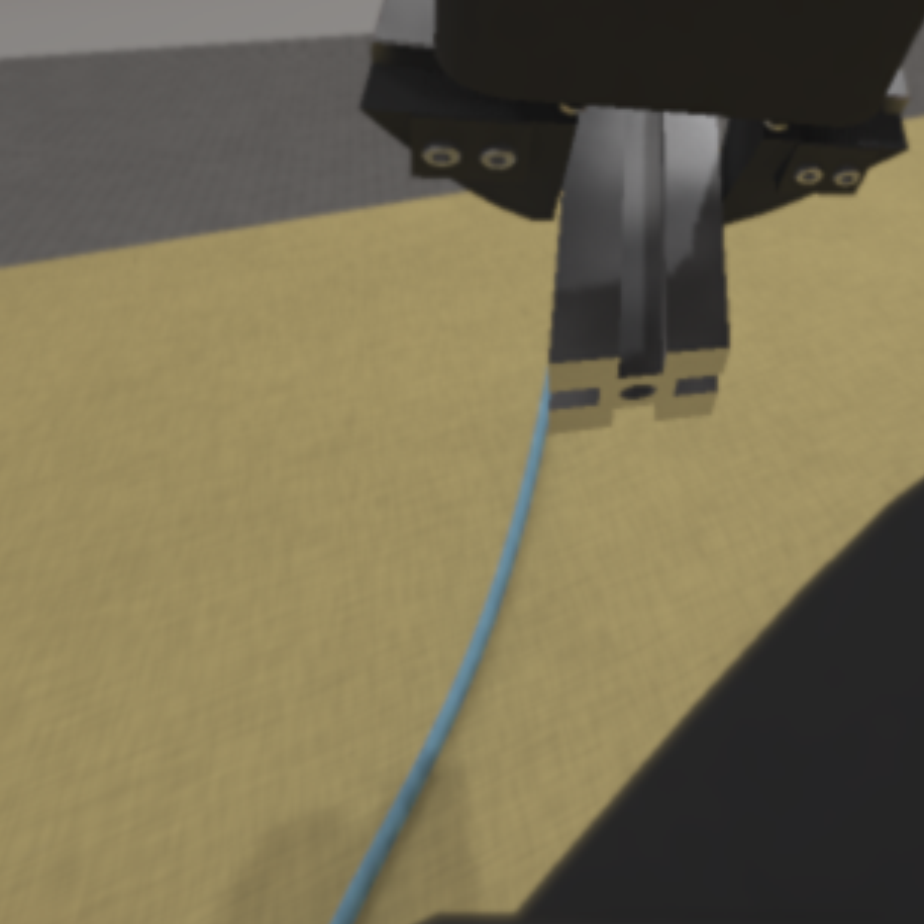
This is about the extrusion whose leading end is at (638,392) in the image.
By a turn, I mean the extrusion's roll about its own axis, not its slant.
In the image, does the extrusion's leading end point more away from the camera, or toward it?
Toward

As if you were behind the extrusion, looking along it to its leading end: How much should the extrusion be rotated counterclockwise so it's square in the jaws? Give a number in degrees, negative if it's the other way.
5

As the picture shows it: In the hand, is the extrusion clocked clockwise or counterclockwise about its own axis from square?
Counterclockwise
